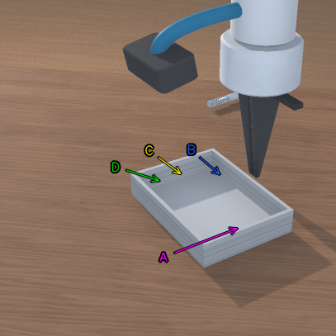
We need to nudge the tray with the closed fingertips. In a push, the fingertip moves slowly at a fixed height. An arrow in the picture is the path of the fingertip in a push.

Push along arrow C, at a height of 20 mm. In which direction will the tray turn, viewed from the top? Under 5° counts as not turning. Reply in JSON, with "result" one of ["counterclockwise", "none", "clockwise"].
{"result": "none"}
